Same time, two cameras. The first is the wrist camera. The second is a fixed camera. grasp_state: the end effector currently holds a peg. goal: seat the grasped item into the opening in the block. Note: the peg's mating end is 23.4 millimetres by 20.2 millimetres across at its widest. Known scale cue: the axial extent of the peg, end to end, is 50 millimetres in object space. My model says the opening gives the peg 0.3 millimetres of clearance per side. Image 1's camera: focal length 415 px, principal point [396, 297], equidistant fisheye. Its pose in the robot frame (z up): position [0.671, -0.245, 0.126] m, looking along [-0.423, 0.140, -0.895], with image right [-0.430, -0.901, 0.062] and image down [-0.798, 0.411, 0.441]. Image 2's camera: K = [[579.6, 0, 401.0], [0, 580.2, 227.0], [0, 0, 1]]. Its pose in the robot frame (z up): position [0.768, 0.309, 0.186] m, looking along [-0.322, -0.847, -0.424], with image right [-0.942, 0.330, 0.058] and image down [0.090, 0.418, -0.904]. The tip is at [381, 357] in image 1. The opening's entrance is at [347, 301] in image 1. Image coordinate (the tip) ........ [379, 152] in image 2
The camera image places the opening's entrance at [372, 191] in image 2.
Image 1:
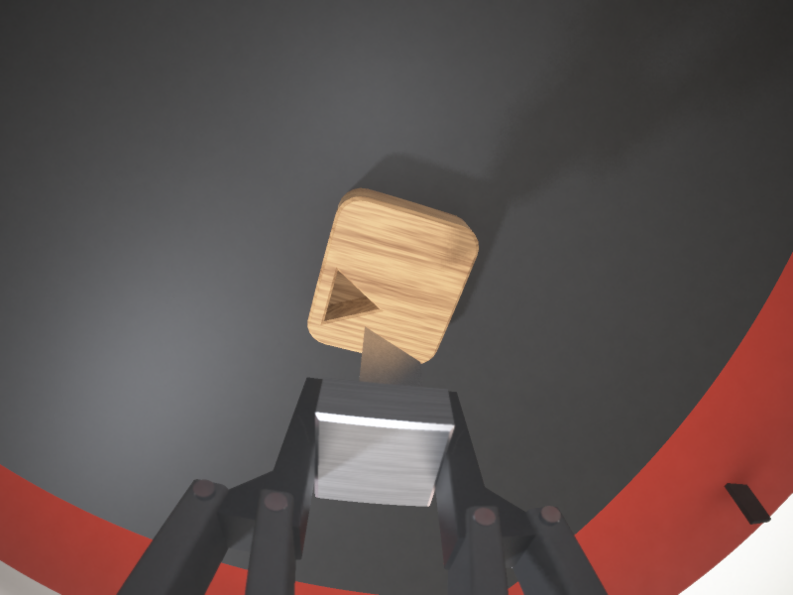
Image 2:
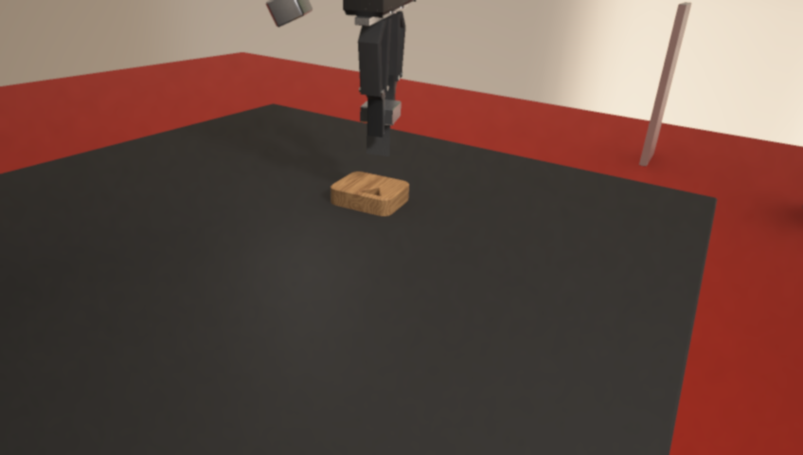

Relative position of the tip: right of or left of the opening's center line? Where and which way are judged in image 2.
right
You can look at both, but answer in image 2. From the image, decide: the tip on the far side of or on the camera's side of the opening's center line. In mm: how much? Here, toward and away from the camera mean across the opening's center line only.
far side, 12 mm
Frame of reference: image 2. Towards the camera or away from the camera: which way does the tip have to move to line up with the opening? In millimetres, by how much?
towards, 12 mm
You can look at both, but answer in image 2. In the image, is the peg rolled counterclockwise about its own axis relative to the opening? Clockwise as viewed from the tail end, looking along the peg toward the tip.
yes
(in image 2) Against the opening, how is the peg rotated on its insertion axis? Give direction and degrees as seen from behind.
Anticlockwise 10.3°
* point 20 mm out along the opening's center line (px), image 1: [344, 326]
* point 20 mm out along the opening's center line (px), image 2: [373, 172]
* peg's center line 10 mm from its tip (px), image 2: [380, 143]
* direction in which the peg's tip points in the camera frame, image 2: [-0.04, 0.88, 0.46]
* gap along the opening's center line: 36 mm
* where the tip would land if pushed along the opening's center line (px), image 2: [378, 186]
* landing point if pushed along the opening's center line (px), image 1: [378, 308]
